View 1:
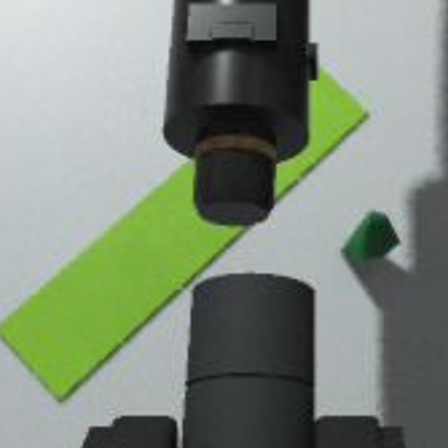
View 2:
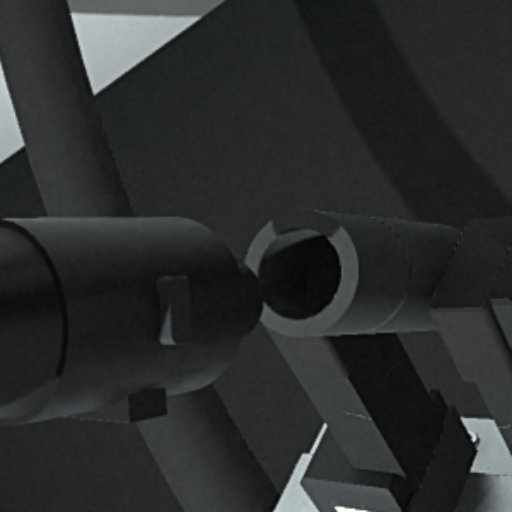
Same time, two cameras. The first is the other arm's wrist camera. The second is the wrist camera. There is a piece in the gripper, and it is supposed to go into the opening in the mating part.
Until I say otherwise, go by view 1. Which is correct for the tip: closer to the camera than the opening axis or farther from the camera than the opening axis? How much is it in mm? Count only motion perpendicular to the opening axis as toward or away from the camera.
3.4 mm closer
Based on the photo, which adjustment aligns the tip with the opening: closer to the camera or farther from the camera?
Farther
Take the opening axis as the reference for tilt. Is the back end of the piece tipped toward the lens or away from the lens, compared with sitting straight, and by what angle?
Toward the lens, 3°
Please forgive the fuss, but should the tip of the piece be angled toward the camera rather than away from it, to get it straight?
Yes
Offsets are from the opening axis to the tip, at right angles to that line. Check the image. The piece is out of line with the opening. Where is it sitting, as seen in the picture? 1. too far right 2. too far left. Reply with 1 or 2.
2
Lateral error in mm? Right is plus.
-3.8 mm
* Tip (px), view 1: [233, 214]
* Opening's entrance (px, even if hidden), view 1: [254, 293]
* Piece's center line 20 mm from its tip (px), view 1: [238, 104]
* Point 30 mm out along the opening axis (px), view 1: [260, 128]
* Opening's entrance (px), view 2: [297, 273]
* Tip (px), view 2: [230, 299]
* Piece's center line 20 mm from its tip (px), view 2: [140, 308]
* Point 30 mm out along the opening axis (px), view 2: [169, 270]
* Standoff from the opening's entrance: 12.0 mm
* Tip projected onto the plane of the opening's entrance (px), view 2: [277, 299]
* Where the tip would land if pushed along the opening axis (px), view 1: [229, 285]
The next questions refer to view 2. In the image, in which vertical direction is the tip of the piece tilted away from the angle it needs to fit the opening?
Up
